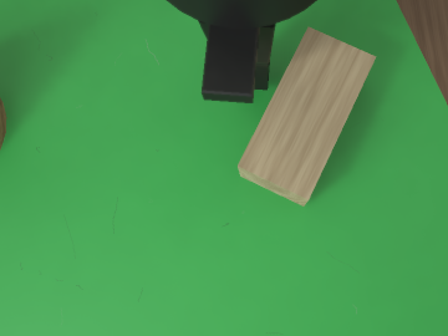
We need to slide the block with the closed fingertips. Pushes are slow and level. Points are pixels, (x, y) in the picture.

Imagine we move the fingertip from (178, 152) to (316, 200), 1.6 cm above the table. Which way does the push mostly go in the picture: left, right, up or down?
right

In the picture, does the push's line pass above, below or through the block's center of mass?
Below it

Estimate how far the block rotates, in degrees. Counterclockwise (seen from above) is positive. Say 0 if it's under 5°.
46
